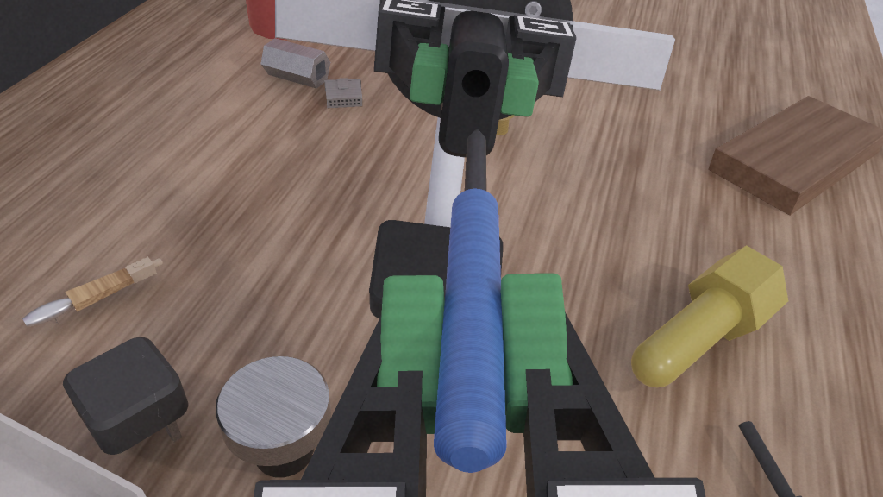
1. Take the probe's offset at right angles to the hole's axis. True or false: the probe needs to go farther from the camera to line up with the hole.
False
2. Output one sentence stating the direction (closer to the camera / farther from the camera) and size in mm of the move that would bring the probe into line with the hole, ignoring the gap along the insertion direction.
Move it 4.0 mm closer to the camera.
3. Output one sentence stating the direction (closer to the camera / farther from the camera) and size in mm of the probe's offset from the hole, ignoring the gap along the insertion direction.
The probe is 4.0 mm farther from the camera.
